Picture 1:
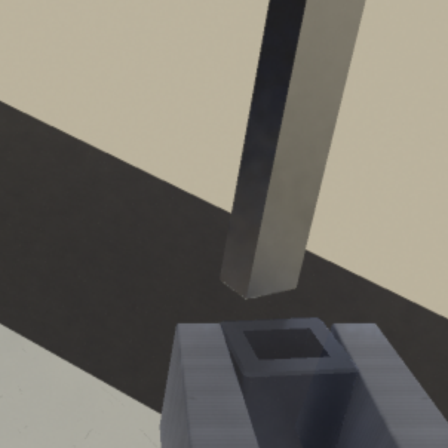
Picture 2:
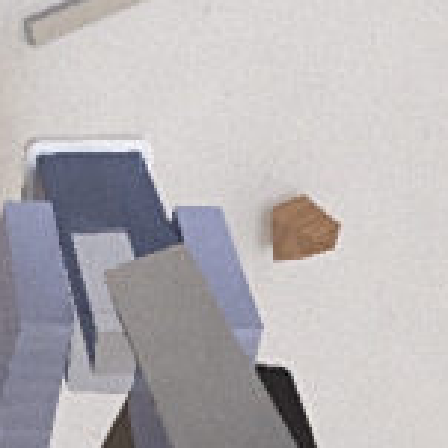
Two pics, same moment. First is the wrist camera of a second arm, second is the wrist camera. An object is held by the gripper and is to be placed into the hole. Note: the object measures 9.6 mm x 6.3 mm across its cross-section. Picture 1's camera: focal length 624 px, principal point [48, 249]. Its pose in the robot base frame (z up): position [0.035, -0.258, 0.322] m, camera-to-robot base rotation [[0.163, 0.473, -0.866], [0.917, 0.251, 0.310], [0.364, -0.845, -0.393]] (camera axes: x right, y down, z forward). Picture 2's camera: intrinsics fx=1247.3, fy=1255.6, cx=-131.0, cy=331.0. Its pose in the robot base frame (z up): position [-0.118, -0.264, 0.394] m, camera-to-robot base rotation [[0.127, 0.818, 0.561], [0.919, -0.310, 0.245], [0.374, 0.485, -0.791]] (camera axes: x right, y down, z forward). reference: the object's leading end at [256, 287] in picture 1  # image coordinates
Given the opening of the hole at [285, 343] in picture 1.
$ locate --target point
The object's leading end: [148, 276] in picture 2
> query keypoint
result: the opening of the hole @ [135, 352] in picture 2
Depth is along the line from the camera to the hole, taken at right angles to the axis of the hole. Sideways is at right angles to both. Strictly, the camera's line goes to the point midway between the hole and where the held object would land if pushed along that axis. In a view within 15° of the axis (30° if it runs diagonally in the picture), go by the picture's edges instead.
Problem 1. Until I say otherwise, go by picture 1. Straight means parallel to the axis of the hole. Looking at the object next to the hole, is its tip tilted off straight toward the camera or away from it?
Its tip is tilted off toward the camera.
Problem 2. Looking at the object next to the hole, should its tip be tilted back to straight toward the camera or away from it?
Its tip should be tilted back away from the camera.
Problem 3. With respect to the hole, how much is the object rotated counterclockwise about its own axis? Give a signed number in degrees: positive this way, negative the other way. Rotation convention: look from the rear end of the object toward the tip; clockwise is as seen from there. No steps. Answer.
20.0
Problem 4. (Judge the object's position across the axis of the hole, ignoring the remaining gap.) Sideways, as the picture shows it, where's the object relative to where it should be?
Too far left
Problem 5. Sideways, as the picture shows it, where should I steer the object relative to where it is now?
Further right
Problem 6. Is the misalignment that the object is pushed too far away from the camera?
Yes
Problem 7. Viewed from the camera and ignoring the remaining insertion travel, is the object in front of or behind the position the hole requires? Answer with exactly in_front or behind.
behind
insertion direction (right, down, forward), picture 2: [0.00, -0.57, 0.82]
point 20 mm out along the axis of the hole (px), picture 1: [313, 213]
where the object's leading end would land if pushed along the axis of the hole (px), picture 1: [255, 296]
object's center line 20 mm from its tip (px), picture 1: [282, 162]
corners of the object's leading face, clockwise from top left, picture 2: [107, 271], [178, 246], [188, 281], [119, 305]
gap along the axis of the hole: 0.2 cm
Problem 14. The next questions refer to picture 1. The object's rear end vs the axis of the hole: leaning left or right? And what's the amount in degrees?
1.3° right
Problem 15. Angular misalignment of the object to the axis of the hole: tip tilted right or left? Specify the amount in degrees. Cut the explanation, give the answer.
1.3° left
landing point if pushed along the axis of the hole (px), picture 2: [145, 268]
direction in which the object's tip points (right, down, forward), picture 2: [-0.05, -0.53, 0.85]
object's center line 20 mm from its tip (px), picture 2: [195, 375]
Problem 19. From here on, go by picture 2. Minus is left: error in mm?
4 mm
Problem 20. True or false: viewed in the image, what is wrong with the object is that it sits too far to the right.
True
